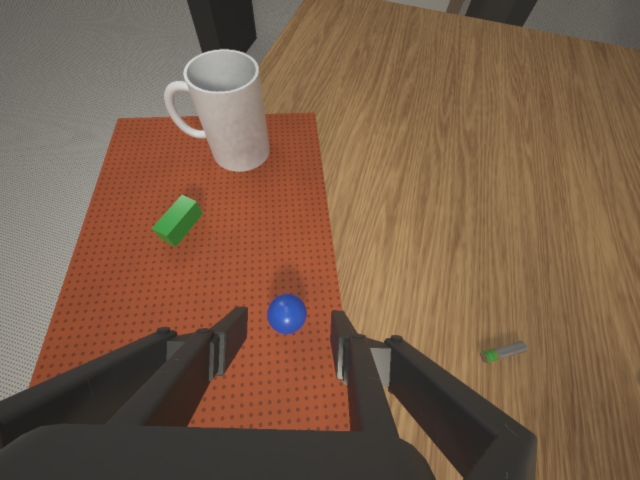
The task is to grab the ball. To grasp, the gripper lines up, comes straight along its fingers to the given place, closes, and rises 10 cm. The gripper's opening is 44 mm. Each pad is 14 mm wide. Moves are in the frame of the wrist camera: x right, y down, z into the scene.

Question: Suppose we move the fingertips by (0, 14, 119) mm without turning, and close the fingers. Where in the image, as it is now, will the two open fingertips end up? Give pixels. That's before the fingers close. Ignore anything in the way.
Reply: (278, 301) and (325, 303)

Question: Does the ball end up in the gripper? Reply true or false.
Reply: false

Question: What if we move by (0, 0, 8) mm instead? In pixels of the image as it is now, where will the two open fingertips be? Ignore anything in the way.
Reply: (251, 319) and (330, 321)

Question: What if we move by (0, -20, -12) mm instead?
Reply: (242, 288) and (331, 292)

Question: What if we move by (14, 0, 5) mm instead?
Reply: (276, 320) and (355, 323)

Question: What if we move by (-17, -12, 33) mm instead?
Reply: (233, 290) and (302, 292)

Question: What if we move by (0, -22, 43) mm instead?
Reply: (263, 272) and (328, 275)

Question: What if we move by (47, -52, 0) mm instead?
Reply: (336, 224) and (419, 228)

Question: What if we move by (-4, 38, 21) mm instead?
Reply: (249, 376) and (322, 378)

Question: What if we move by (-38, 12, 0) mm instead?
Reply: (175, 346) and (259, 348)
